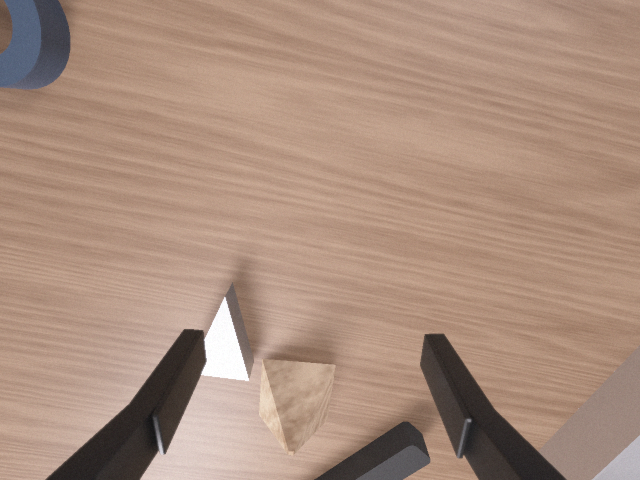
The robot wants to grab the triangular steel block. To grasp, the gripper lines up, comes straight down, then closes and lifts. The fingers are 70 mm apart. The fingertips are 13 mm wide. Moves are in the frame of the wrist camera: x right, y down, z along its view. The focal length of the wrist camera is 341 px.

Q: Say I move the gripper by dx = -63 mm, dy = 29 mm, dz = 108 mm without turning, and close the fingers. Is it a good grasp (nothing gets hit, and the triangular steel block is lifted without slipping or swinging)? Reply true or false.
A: true
